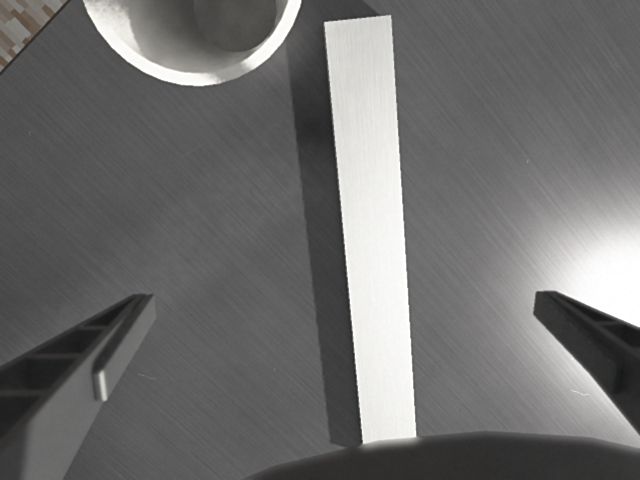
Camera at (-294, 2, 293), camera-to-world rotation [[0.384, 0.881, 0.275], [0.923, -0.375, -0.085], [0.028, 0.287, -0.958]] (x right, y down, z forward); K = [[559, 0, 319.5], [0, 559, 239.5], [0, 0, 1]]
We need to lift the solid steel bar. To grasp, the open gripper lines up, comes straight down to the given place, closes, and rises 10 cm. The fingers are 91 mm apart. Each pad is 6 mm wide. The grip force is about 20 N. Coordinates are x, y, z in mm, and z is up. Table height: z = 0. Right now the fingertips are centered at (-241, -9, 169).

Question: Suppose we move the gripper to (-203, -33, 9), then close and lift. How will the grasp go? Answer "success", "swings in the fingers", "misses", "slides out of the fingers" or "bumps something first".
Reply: bumps something first

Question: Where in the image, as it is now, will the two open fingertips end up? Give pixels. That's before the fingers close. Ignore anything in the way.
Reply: (224, 263) and (393, 262)

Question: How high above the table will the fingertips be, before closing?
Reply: 9 mm
